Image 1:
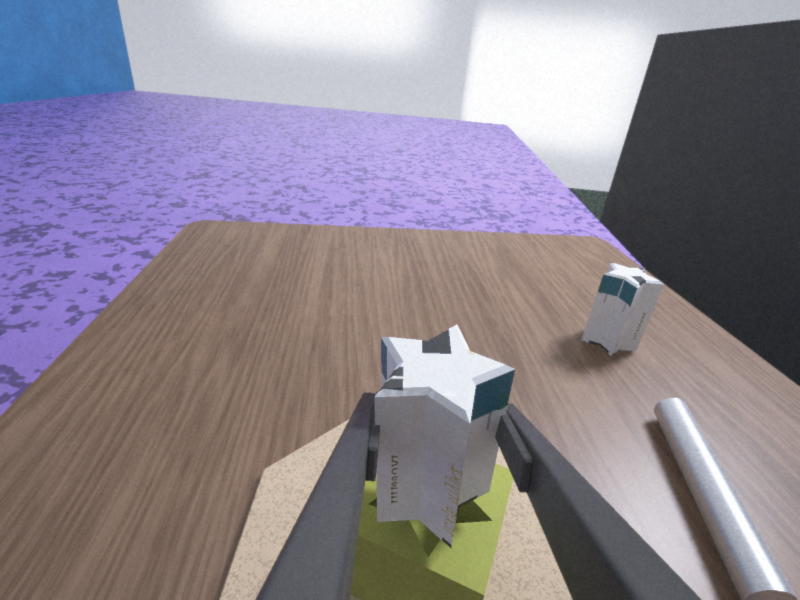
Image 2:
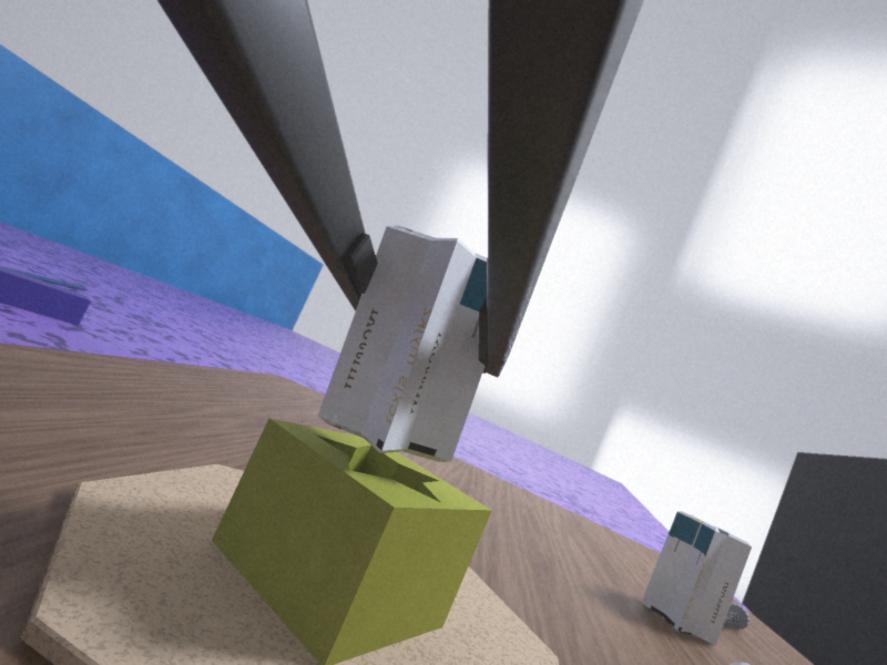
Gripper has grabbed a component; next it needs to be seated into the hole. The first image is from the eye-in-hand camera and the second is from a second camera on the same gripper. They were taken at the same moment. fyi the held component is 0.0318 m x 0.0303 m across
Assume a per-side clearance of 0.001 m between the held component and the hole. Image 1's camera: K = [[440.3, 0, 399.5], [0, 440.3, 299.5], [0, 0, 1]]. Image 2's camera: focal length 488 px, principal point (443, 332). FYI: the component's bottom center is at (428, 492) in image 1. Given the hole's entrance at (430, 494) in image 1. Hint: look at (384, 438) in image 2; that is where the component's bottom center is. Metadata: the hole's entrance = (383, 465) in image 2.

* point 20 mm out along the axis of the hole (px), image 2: (417, 389)
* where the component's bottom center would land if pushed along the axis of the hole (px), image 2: (373, 464)
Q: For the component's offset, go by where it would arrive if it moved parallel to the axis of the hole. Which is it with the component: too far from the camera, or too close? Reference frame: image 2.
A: Too close to the camera, 3 mm.
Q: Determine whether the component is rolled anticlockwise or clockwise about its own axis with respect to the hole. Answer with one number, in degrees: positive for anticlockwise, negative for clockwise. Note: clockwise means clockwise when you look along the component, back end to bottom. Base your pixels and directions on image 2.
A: 22
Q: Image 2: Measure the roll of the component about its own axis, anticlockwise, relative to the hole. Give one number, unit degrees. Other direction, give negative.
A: 22
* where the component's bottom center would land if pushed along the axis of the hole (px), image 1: (426, 506)
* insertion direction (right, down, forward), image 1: [-0.08, 0.87, 0.49]
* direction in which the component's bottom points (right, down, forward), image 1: [-0.02, 0.84, 0.55]
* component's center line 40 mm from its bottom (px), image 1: (437, 387)
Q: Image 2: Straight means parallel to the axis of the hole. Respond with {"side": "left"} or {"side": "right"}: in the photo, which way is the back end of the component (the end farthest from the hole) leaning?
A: {"side": "left"}
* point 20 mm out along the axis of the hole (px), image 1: (438, 446)
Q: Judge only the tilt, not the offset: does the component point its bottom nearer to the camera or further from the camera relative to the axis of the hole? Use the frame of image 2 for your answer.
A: further
